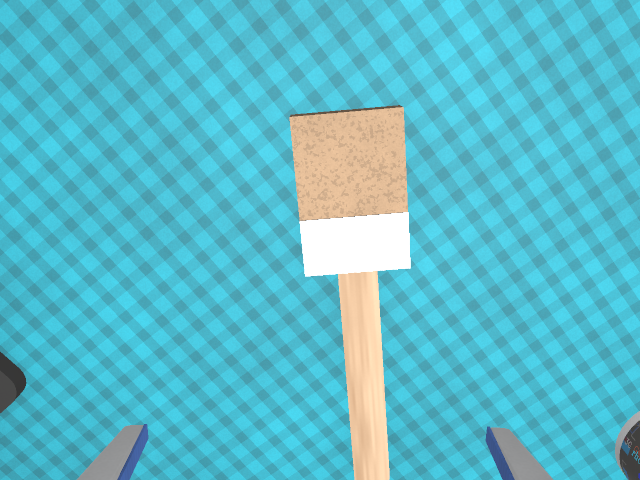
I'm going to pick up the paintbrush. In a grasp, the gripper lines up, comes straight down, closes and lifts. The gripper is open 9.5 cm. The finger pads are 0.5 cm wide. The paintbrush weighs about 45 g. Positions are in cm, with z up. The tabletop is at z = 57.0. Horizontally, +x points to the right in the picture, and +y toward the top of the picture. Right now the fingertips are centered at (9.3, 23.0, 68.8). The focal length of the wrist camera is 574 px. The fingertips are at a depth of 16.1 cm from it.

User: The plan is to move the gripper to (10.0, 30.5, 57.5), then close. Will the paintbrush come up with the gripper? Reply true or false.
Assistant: true
